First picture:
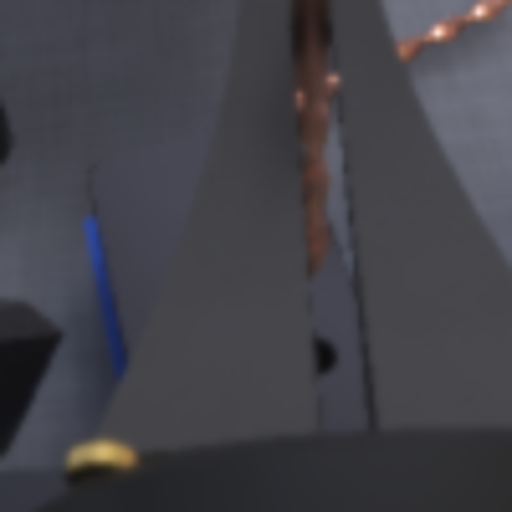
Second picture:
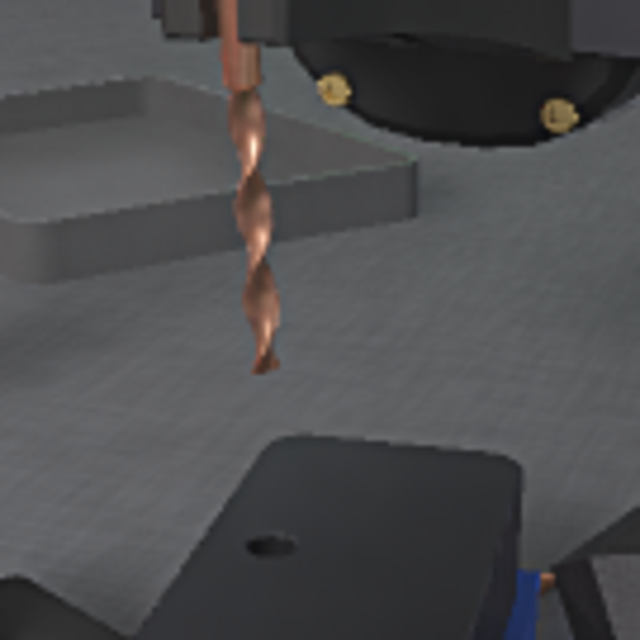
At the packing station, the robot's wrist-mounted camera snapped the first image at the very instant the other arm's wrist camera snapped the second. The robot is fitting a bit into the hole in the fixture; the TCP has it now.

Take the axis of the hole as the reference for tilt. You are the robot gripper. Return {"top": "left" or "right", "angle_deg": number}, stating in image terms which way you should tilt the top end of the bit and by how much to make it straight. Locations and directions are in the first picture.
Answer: {"top": "left", "angle_deg": 2}
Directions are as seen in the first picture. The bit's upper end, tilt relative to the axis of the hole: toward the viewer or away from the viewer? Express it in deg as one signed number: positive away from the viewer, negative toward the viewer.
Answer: 2
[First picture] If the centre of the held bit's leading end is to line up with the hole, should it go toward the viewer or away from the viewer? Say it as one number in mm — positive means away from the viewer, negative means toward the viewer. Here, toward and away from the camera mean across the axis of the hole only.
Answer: 0.3
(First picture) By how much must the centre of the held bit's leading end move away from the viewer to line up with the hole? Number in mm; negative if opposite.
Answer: 0.3
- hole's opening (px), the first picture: (315, 356)
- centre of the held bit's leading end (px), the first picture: (313, 267)
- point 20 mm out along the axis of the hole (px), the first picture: (309, 275)
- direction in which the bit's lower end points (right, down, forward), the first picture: [0.06, 0.73, 0.68]
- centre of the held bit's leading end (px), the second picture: (265, 369)
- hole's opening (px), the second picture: (272, 545)
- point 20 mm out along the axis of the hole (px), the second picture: (269, 389)
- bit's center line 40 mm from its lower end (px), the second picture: (237, 24)
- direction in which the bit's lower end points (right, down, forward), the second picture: [0.11, 0.88, 0.46]
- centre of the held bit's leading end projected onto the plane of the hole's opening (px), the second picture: (268, 543)
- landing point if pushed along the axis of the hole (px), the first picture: (319, 357)
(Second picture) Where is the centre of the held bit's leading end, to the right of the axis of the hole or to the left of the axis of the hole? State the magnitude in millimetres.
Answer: left, 0.4 mm
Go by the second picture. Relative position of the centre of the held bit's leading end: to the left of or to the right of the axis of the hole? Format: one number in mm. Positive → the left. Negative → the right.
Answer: 0.4
